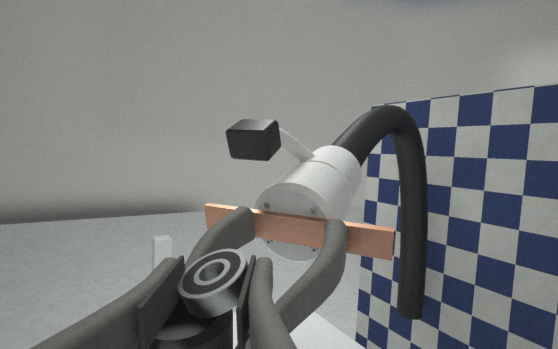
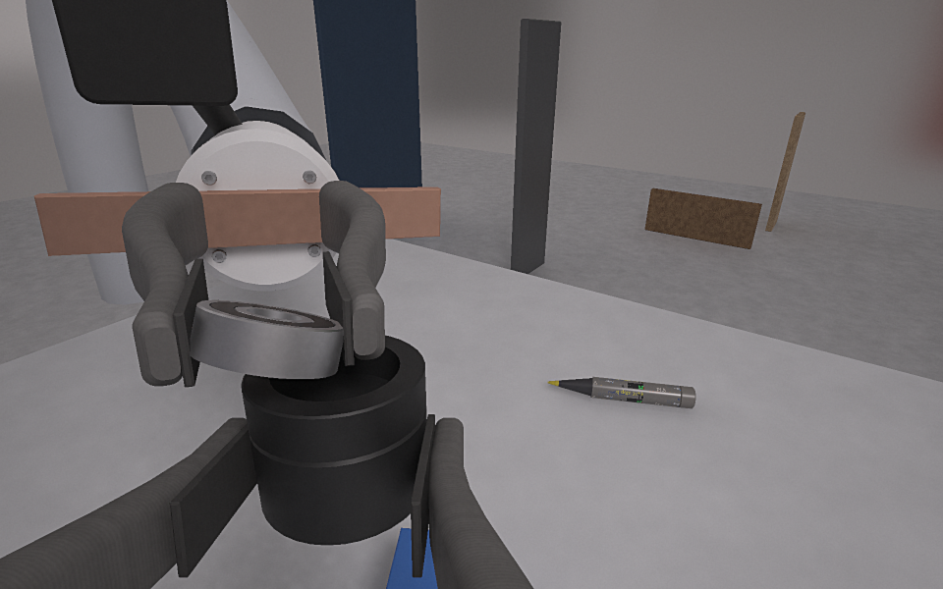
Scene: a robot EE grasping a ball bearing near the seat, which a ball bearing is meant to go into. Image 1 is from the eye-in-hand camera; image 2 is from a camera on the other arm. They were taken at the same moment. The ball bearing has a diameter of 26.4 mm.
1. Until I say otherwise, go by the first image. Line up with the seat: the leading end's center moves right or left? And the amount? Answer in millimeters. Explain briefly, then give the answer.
Leading end at [220, 289], seat at [180, 315]
Gap along the axis ≈ 7.2 mm
Pushed straight in, it lands at [220, 306]
Its miss has a component of 39.9 px right
Scale that way ≈ 2.8 px/mm
Offset = 39.9 / 2.8 = 14.2 mm
Answer: 14.2 mm left
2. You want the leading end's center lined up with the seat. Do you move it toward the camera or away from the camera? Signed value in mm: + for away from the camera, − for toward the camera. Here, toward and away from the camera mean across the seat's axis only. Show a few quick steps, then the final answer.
The first image: leading end at [220, 289], seat at [180, 315]
The second image: leading end at [266, 359], seat at [336, 367]
Let g be the gap along the axis, d the offset away from the first image's camera, and s the offset to the right in the first image
s ≈ 14.2 mm
In the first image it looks 6.6 mm out along the axis: 0.84 g + 0.54 d - 0.04 s = 6.6
In the second image it looks 3.2 mm out along the axis: 0.89 g - 0.42 d - 0.17 s = 3.2
Solving: g = 7.2 mm, d = 2.0 mm
Answer: -2.0
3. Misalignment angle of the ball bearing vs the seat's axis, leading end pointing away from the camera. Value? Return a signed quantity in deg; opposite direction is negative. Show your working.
Leading end at [220, 289]
10 mm back along its center line: [210, 268]
If it were straight, that would be at [219, 264]
The difference has a component of 1.5 px toward the camera
At about 1.21 px/mm, that's 1.5 / 1.21 = 1.2 mm
Its back end leans asin(1.2 / 10) = 7° that way, so its leading end points away from the camera
Answer: 7
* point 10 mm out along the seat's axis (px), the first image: [179, 289]
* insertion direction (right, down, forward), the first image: [-0.02, 0.99, 0.16]
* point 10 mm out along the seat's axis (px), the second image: [332, 324]
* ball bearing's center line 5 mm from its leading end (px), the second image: [271, 333]
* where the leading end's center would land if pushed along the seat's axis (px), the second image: [271, 393]
